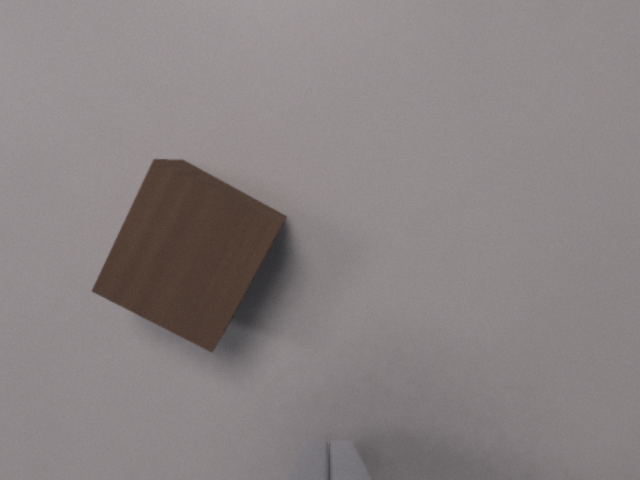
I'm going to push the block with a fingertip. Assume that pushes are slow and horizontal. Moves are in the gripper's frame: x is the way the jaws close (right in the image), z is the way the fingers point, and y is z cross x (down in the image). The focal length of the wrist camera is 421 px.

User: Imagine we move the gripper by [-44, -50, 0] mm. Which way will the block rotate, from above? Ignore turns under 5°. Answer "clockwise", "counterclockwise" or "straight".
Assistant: clockwise

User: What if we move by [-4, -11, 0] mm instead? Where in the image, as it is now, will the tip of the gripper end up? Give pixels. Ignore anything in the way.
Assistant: [314, 418]

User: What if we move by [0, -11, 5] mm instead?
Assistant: [328, 407]
